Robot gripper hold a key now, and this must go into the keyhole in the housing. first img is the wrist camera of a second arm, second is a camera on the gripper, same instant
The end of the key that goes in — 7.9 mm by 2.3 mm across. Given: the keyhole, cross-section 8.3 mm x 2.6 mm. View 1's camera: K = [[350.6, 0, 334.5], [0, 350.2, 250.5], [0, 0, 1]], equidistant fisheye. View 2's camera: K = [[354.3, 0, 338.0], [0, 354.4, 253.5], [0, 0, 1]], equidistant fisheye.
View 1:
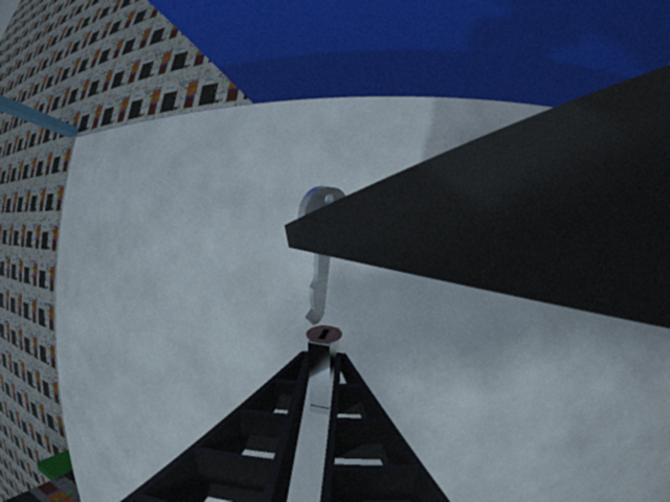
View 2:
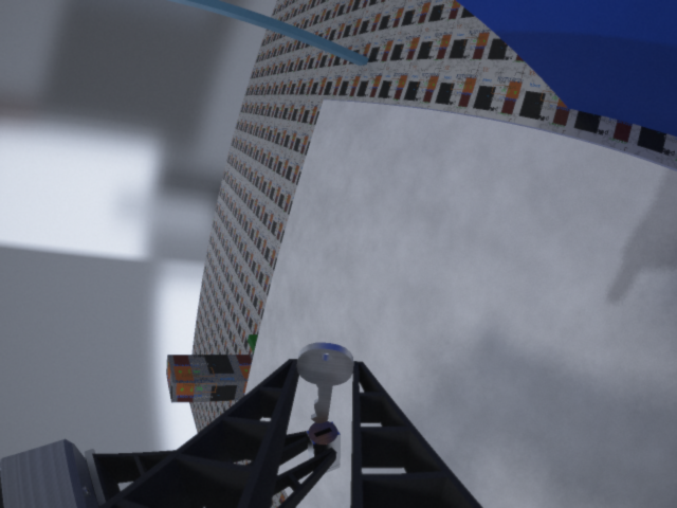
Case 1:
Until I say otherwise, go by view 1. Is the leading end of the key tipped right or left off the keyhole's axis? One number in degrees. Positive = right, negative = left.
-6
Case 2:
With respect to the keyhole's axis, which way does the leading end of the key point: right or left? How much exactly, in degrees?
Left, 6°
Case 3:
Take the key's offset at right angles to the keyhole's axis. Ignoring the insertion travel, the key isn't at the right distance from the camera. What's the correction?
Bring it closer to the camera.
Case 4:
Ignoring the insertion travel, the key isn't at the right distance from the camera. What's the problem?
It's too far from the camera.
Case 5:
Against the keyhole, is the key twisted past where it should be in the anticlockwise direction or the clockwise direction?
clockwise
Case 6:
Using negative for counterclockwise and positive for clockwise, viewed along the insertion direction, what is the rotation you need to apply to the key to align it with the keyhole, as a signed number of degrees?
-29°
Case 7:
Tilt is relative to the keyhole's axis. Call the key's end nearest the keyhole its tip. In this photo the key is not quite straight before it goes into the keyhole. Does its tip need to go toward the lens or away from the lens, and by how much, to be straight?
Away from the lens, 2°
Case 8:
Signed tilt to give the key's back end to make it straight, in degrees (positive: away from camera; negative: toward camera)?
-2°
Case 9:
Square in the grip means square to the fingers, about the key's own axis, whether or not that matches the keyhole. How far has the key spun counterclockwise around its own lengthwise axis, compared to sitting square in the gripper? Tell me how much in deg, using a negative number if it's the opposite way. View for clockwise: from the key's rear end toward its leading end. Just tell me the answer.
0
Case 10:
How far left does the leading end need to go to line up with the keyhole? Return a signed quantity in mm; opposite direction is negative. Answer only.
-3.8
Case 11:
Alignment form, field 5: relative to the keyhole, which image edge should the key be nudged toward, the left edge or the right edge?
Right edge
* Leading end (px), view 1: (313, 323)
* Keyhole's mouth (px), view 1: (324, 334)
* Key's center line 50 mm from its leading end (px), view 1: (326, 190)
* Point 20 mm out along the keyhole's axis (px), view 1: (324, 286)
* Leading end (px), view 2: (319, 421)
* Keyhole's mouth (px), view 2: (323, 432)
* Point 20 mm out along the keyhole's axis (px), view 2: (321, 407)
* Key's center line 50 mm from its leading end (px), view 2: (327, 348)
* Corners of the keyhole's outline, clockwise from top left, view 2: (313, 433), (329, 427), (332, 431), (316, 437)
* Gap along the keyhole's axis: 4.2 mm
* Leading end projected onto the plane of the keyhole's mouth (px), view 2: (319, 426)
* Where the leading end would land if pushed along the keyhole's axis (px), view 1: (314, 332)
